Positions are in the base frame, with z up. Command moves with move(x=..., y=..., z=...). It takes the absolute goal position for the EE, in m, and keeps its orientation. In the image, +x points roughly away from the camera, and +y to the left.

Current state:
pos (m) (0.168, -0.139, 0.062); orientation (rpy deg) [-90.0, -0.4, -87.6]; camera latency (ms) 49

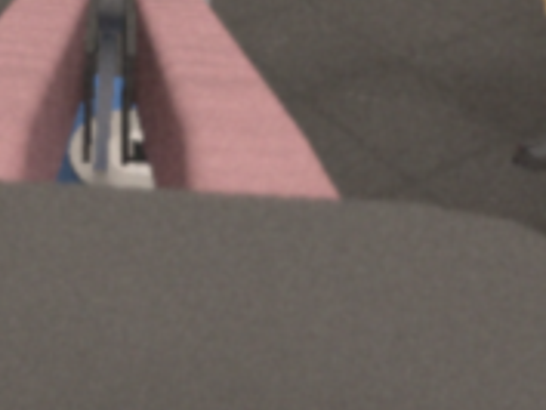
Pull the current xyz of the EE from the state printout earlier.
(0.168, -0.139, 0.062)

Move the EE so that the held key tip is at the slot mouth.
move(x=0.175, y=-0.146, z=0.061)

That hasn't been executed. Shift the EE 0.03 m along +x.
move(x=0.198, y=-0.139, z=0.062)
